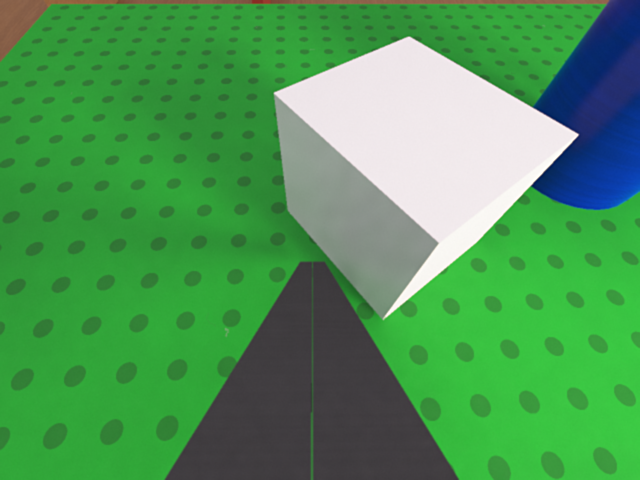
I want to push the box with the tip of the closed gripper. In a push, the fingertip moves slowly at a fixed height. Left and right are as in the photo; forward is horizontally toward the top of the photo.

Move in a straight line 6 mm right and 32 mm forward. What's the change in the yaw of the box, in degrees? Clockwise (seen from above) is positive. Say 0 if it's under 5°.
17

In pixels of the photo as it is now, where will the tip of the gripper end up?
(324, 214)

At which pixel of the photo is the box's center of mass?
(395, 182)

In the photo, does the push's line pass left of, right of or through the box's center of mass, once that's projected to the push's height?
Left of it

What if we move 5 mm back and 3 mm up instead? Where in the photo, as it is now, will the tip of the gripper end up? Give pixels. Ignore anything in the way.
(312, 273)

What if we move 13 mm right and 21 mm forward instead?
(336, 230)
